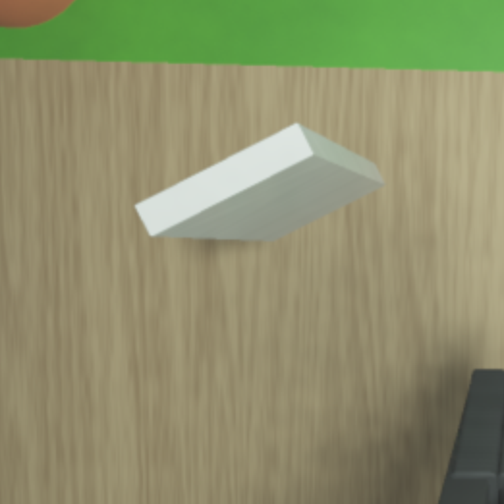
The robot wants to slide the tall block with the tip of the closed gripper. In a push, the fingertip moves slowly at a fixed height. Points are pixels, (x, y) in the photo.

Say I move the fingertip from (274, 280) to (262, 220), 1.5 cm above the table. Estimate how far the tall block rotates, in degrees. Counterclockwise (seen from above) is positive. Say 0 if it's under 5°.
-21
